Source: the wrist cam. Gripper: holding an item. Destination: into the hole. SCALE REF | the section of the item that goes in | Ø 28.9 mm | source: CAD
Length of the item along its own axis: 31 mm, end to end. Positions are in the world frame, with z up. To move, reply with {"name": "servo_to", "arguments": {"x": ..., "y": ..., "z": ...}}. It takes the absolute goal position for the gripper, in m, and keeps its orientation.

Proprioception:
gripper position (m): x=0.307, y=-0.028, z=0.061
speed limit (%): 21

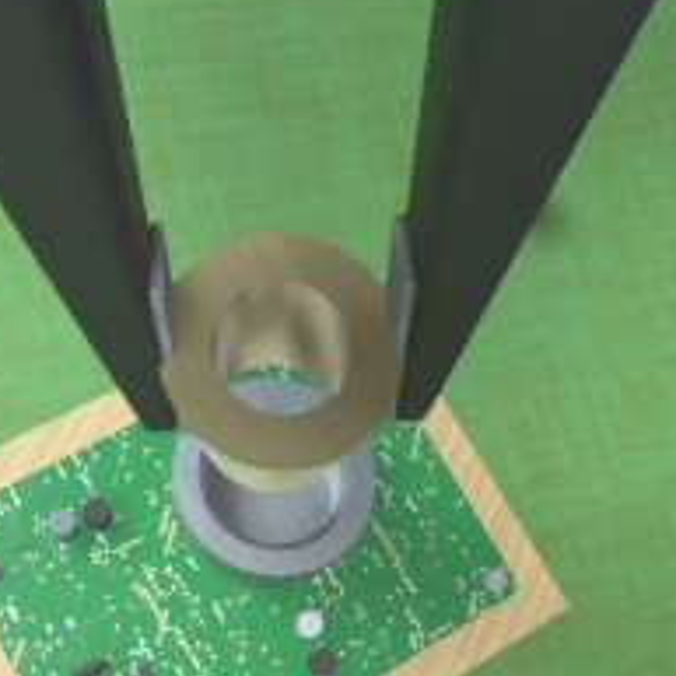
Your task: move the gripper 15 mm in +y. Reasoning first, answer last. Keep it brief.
Now at x=0.307, y=-0.028, z=0.061
Move by x=0.000, y=0.015, z=0.000
x: 0.307 + 0.000 = 0.307
y: -0.028 + 0.015 = -0.013
z: 0.061 + 0.000 = 0.061
Answer: {"name": "servo_to", "arguments": {"x": 0.307, "y": -0.013, "z": 0.061}}
